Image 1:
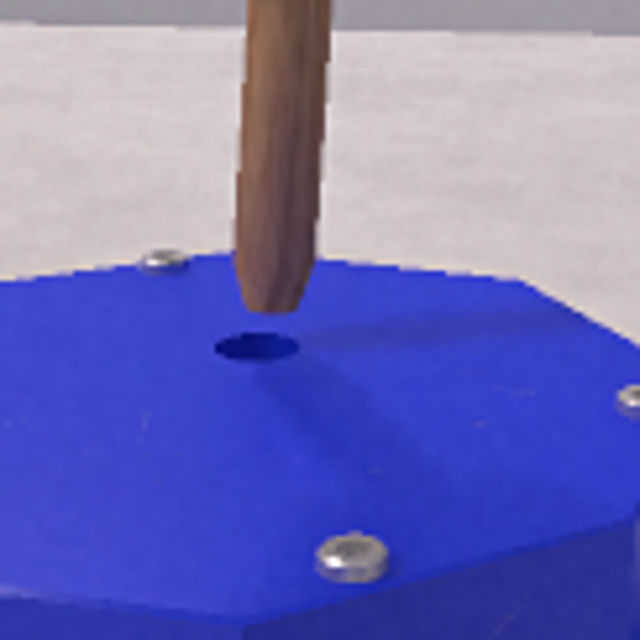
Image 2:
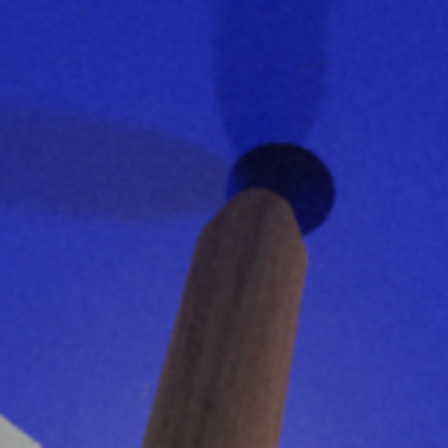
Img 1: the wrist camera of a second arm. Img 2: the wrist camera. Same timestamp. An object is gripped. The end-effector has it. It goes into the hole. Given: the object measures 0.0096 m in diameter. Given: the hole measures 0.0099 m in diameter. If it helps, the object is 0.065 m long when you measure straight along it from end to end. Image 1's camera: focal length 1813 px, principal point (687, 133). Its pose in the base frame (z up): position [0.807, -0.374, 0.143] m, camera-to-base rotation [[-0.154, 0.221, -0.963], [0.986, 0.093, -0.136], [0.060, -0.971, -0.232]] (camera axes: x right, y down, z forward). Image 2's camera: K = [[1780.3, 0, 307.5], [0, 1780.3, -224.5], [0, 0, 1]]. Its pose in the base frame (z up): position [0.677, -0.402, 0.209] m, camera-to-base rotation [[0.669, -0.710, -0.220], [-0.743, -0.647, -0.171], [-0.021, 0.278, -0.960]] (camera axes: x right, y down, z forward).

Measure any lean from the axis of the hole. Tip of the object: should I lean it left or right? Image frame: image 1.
Right.
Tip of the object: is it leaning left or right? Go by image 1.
Left.
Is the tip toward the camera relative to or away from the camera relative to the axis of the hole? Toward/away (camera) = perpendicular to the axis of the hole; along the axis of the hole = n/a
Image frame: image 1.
Away
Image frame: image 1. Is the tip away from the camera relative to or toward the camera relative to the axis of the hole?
Away
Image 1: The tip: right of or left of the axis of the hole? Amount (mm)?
Right, 1.6 mm
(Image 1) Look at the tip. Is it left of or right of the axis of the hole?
Right
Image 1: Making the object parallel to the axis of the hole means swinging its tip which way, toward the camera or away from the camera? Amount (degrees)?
Away, 3°
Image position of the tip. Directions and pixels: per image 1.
(271, 307)
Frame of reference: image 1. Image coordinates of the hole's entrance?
(257, 347)
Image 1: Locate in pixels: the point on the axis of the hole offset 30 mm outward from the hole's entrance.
(258, 101)
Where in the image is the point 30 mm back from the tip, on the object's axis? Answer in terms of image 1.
(286, 58)
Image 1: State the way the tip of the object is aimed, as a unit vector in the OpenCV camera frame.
[-0.10, 0.98, 0.16]
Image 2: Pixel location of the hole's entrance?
(280, 191)
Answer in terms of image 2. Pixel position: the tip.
(259, 219)
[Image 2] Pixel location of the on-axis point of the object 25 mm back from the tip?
(219, 404)
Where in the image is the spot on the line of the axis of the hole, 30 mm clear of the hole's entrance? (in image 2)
(265, 396)
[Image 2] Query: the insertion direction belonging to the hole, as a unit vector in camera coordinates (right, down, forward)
[0.02, -0.28, 0.96]
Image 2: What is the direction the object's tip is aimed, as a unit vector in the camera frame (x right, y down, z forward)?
[0.09, -0.31, 0.95]
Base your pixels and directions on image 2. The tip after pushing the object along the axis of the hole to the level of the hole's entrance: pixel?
(261, 192)
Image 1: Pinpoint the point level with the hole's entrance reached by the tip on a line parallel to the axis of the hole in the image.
(271, 345)
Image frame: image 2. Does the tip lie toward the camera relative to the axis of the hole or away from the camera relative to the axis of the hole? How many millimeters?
Away, 0.2 mm
